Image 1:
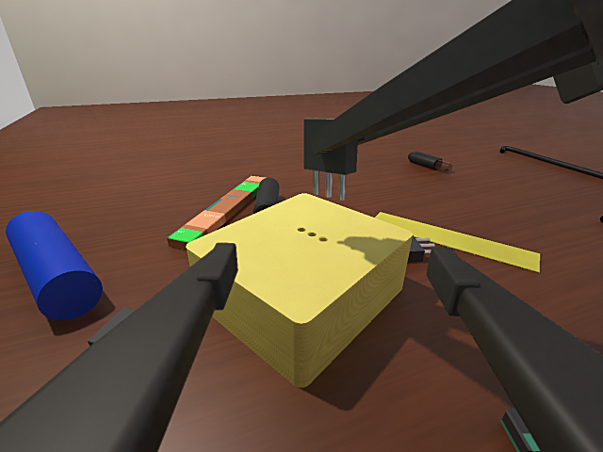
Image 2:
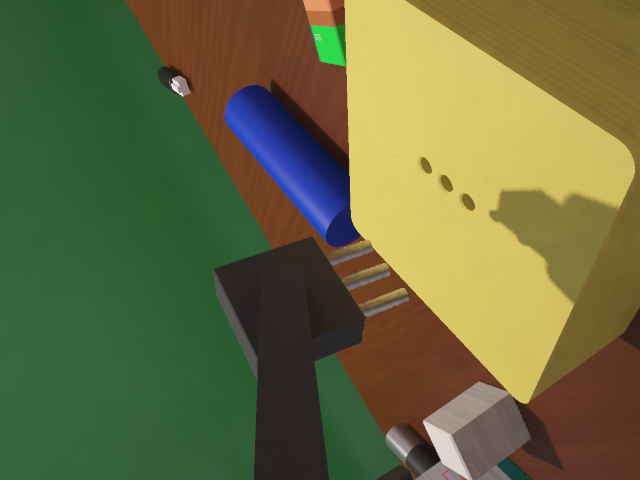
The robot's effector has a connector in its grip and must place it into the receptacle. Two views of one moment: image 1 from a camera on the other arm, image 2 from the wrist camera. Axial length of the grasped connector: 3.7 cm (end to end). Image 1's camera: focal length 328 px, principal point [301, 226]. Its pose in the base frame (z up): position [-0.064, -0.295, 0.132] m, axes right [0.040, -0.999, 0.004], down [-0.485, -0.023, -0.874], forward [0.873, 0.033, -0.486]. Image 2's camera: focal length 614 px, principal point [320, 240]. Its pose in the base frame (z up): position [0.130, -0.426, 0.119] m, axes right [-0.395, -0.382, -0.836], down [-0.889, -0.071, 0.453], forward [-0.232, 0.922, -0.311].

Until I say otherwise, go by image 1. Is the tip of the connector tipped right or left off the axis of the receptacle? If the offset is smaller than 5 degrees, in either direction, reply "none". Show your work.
Tip at [328, 196]
30 mm back along its center line: [330, 133]
If it were straight, that would be at [331, 135]
The difference has a component of 1.2 px left
At about 2.19 px/mm, that's 1.2 / 2.19 = 0.5 mm
Its tail end leans asin(0.5 / 30) = 1° that way, so its tip points right
Answer: none

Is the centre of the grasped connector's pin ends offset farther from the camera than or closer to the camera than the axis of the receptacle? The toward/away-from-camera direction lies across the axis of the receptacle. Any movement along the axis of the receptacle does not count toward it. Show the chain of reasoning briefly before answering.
Image 1: tip at [328, 196], receptacle at [312, 234]
Image 2: tip at [386, 269], receptacle at [445, 184]
Let g be the gap along the axis, d the offset away from image 1's camera, and s the offset to the right in image 1
s ≈ 7.9 mm
In image 1 it looks 18.8 mm out along the axis: 0.86 g + 0.51 d - 0.01 s = 18.8
In image 2 it looks 10.6 mm across the axis (down is positive): -0.96 d + 0.29 s = 10.6
Solving: g = 27.1 mm, d = -8.7 mm
Answer: closer

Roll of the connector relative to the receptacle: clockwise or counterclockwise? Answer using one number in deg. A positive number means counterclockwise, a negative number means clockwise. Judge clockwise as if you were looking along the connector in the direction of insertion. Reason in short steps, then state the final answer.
Across its tip, its midline runs from [314, 193] to [344, 199]
Matched to the receptacle, that would run from [314, 193] to [344, 199]
So it's rolled about 0°
Answer: 0

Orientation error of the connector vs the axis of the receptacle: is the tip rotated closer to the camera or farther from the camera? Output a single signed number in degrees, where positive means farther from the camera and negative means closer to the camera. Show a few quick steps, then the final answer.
Tip at [328, 196]
30 mm back along its center line: [330, 133]
If it were straight, that would be at [331, 135]
The difference has a component of 2.6 px farther from the camera
At about 0.53 px/mm, that's 2.6 / 0.53 = 4.9 mm
Its tail end leans asin(4.9 / 30) = 9° that way, so its tip points closer to the camera
Answer: -9
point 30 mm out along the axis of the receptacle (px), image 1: [313, 183]
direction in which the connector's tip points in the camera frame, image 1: [0.00, 0.94, 0.33]
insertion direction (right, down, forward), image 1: [0.00, 0.87, 0.49]
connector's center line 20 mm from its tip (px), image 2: [307, 298]
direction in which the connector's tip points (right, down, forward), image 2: [0.90, -0.30, 0.33]
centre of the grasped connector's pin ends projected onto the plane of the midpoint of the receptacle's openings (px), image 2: [476, 217]
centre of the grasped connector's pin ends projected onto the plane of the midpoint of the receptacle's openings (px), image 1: [326, 242]

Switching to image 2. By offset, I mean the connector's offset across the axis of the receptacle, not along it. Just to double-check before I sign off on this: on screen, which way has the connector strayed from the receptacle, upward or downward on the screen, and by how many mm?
Downward, 10.8 mm
